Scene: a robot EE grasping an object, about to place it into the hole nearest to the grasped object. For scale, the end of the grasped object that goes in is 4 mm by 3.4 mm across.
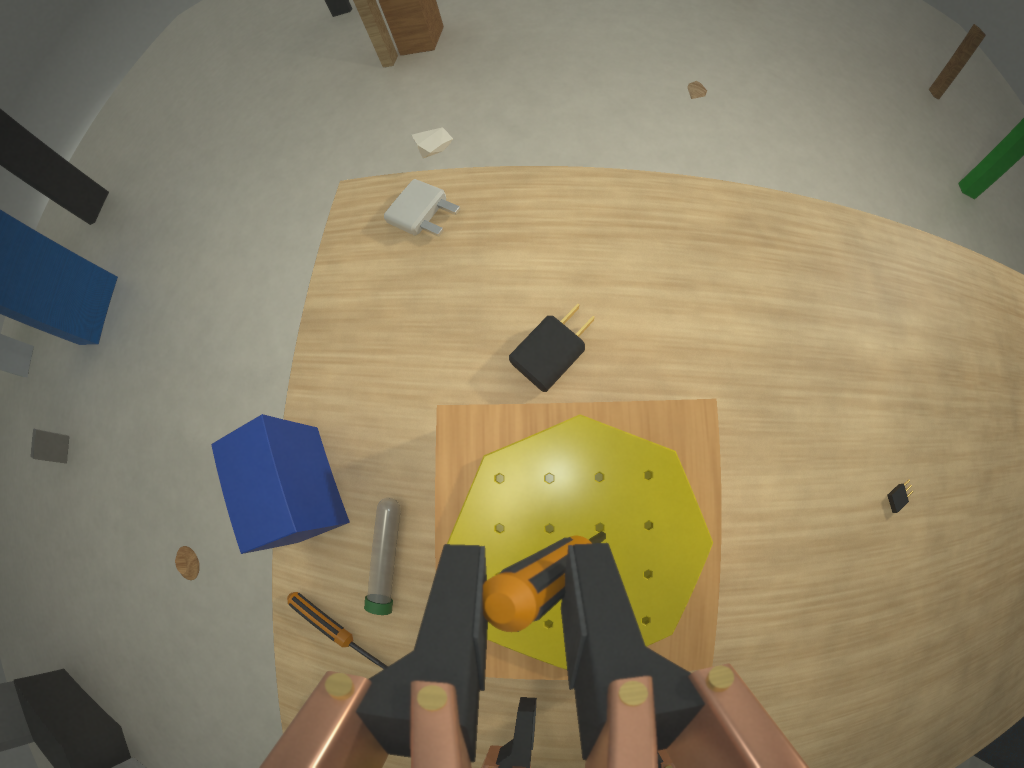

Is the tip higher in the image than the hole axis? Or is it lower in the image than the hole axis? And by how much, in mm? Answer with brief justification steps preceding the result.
Tip at (602, 535), hole at (599, 528)
Gap along the axis ≈ 30.8 mm
Pushed straight in, it lands at (595, 526)
Its miss has a component of 2.0 px toward the top of the picture
Scale that way ≈ 2.1 px/mm
Offset = 2.0 / 2.1 = 1.0 mm
Final answer: Higher, 1.0 mm
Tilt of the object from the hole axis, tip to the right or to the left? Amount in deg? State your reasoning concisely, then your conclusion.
Tip at (602, 535)
50 mm back along its center line: (563, 564)
If it were straight, that would be at (620, 562)
The difference has a component of 55.8 px to the left
At about 3.59 px/mm, that's 55.8 / 3.59 = 15.5 mm
Its back end leans asin(15.5 / 50) = 18° that way, so its tip points to the right
Final answer: Right, 18°
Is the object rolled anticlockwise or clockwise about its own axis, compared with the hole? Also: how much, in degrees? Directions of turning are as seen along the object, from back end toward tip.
Can't tell exactly from this view: probably between 5° clockwise and 24° anticlockwise. I'd look again from closer, or from another side.
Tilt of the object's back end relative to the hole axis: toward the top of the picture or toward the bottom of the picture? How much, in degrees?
Down, 1°
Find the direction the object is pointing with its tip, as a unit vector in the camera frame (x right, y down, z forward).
[0.41, 0.18, 0.89]
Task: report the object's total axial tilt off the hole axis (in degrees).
18°
